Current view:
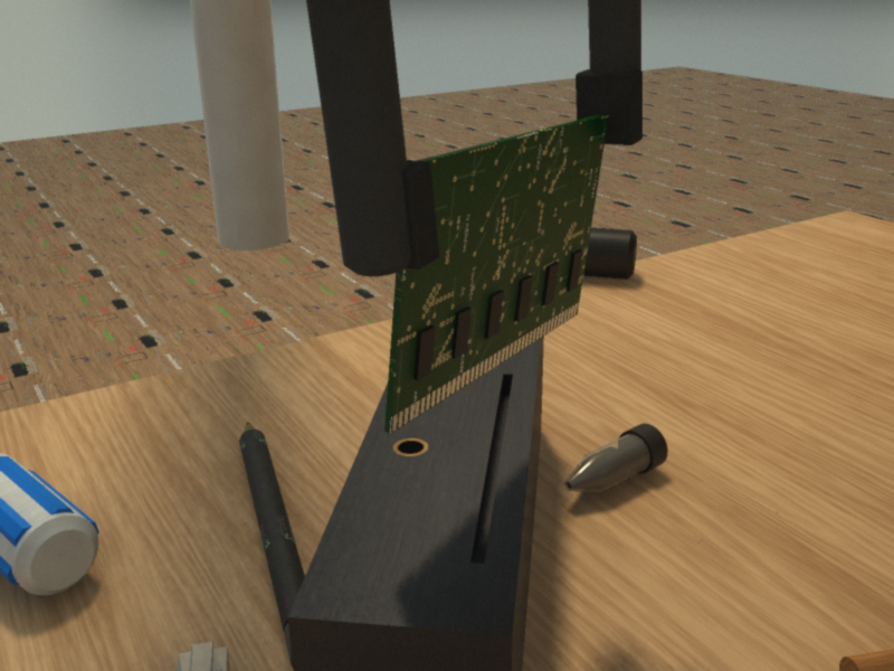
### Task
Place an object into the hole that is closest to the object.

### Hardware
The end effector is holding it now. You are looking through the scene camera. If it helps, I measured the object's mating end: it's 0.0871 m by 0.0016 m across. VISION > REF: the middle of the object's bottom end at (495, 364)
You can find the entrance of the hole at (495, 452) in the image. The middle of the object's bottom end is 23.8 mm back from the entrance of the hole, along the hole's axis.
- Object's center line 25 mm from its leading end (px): (507, 265)
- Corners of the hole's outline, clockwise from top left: (502, 375), (512, 375), (484, 560), (470, 559)
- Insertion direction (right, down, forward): [0.01, 0.92, 0.40]
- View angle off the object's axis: 65°
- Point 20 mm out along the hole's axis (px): (495, 379)
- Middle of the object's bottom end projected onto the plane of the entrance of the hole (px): (495, 451)
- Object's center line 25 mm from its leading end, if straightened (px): (496, 265)
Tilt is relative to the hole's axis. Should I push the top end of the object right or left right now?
Left
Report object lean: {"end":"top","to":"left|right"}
{"end":"top","to":"right"}
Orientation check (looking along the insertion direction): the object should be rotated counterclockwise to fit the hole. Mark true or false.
True
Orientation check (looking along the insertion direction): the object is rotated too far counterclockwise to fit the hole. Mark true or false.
False
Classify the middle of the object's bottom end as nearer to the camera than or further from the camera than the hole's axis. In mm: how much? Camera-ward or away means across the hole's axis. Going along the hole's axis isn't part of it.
0 mm
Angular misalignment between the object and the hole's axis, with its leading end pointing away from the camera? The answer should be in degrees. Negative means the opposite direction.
0
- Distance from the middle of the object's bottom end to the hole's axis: 0 mm
